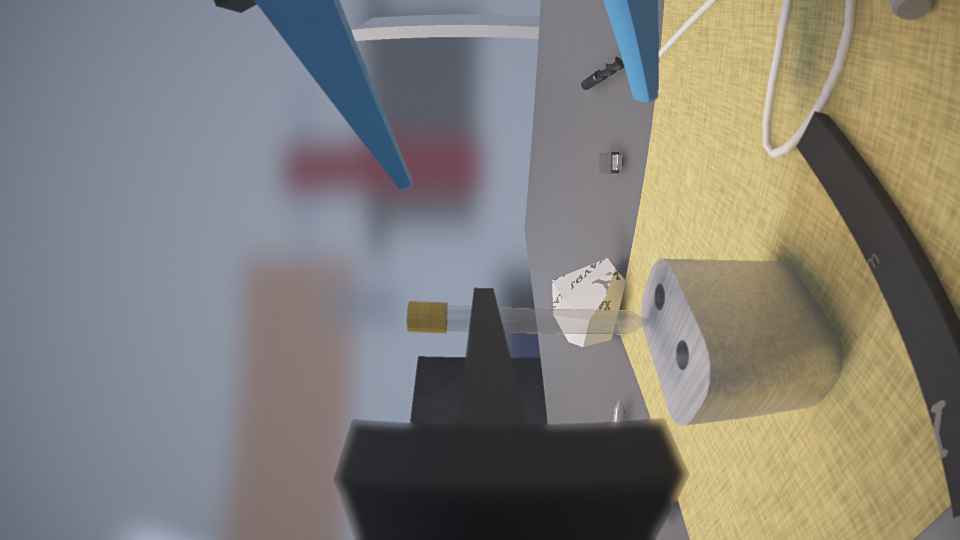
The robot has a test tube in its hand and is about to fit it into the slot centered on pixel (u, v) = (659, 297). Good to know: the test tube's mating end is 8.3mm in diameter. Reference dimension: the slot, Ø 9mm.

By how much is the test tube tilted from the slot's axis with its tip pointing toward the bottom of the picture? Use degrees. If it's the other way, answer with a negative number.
1

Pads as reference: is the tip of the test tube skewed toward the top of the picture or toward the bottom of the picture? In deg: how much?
down, 1 degree

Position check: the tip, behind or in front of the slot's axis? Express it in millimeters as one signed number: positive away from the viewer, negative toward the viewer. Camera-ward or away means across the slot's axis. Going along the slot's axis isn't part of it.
8.0

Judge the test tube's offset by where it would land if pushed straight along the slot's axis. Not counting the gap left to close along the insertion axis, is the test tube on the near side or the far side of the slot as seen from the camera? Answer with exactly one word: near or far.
far

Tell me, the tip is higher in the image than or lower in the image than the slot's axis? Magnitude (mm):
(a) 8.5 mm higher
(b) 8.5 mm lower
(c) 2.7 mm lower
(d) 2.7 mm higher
b

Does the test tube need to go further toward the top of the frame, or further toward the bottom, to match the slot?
Further toward the top

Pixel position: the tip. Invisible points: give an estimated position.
(647, 322)

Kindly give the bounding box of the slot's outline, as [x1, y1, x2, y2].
[654, 283, 665, 310]

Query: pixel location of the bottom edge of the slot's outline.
(659, 310)

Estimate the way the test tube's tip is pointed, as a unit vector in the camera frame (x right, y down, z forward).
[1.00, 0.03, 0.01]

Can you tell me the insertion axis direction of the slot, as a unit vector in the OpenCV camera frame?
[1.00, 0.01, 0.00]

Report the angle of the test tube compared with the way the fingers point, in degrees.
90 degrees

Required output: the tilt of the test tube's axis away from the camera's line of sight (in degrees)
67 degrees

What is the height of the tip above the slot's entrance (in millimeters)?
1.1 mm

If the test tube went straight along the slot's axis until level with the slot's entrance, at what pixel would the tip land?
(650, 322)

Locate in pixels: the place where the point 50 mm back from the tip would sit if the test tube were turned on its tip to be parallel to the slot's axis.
(505, 323)

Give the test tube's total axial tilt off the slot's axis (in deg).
1 degree
